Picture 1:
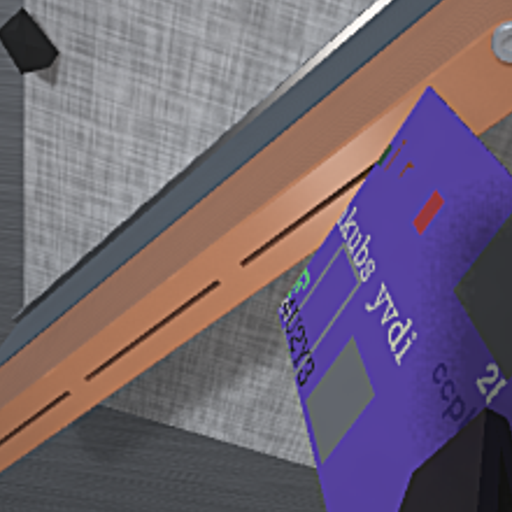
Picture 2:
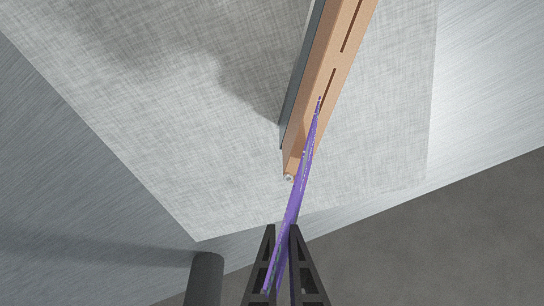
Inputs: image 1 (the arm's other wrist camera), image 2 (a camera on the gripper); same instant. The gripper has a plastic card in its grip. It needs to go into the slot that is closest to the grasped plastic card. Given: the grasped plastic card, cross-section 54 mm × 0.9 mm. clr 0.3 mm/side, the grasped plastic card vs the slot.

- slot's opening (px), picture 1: (327, 201)
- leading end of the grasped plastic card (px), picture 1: (350, 204)
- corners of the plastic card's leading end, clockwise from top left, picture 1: (423, 91), (427, 93), (284, 305), (280, 304)
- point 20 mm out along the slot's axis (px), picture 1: (309, 264)
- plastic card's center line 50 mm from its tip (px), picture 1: (442, 399)
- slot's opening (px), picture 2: (317, 115)
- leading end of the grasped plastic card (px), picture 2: (314, 135)
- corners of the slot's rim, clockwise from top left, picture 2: (333, 69), (335, 70), (304, 151), (302, 151)
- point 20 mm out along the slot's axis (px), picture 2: (322, 133)
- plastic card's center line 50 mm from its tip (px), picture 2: (293, 214)
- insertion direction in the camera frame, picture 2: [0.02, -0.59, 0.81]
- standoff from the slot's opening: 8.5 mm
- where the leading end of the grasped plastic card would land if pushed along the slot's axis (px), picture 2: (313, 127)
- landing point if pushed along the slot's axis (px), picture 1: (356, 180)
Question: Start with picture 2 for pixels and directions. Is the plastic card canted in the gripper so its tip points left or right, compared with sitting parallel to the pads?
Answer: right
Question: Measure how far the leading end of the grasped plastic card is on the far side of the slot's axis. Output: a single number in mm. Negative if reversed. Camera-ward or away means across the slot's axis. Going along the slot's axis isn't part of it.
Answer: 7.1
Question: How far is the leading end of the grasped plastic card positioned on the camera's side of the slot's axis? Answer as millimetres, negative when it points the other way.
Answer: -7.1
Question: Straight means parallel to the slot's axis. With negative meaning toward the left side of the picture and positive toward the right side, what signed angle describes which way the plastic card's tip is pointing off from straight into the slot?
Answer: +20°
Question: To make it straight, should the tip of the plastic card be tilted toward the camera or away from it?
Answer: The tip should be tilted 9° away from the camera.
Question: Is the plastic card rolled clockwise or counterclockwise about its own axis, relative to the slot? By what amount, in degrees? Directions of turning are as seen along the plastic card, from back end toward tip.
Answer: counterclockwise, 13°
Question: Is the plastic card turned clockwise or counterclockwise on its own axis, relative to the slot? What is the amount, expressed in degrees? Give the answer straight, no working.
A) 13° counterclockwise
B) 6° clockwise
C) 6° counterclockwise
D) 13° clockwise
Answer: A
